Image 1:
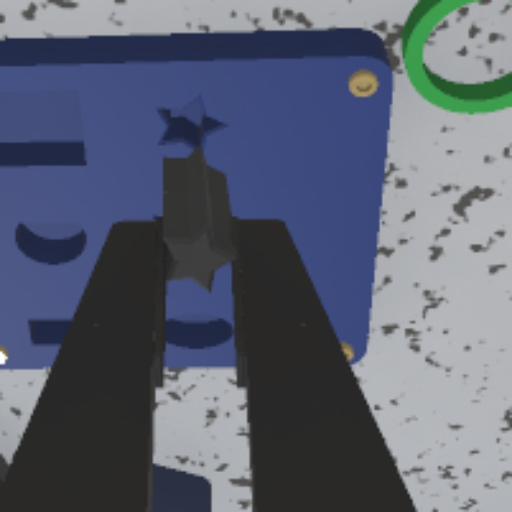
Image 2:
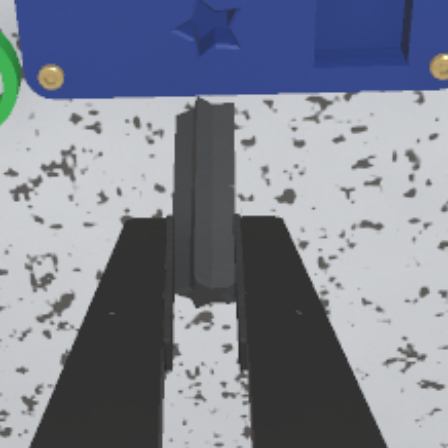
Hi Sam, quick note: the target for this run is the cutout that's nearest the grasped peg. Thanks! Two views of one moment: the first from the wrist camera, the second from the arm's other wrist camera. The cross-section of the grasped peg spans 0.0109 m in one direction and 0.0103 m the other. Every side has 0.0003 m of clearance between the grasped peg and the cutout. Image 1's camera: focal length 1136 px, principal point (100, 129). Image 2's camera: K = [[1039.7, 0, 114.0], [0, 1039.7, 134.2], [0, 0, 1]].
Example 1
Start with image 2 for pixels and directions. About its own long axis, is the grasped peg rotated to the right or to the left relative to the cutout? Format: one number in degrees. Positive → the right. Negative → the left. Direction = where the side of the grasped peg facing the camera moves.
0

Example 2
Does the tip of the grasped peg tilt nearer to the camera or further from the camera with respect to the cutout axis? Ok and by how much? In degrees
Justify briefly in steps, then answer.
Tip at (208, 112)
30 mm back along its center line: (206, 258)
If it were straight, that would be at (209, 213)
The difference has a component of 53.0 px further from the camera
At about 5.08 px/mm, that's 53.0 / 5.08 = 10.4 mm
Its rear end leans asin(10.4 / 30) = 20° that way, so its tip points nearer to the camera
Answer: nearer, 20 degrees

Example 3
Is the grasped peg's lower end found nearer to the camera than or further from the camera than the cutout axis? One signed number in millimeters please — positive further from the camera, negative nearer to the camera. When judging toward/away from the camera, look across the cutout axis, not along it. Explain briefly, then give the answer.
Image 2: tip at (208, 112), cutout at (209, 29)
Image 1: tip at (191, 173), cutout at (189, 125)
Let g be the gap along the axis, d the offset away from image 2's camera, and s the offset to the right in image 2
s ≈ -0.5 mm
In image 2 it looks 14.5 mm out along the axis: 0.45 g + 0.9 d = 14.5
In image 1 it looks 8.1 mm out along the axis: 0.6 g - 0.8 d + 0.02 s = 8.1
Solving: g = 21.0 mm, d = 5.6 mm
Answer: 5.6
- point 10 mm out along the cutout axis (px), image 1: (189, 159)
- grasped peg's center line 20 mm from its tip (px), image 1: (194, 216)
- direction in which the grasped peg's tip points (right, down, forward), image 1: [0.06, -0.29, 0.95]
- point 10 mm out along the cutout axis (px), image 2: (209, 54)
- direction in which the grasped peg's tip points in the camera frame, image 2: [0.06, -0.79, 0.60]
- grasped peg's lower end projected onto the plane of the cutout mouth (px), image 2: (207, 56)
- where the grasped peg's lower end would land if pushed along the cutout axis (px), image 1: (191, 100)
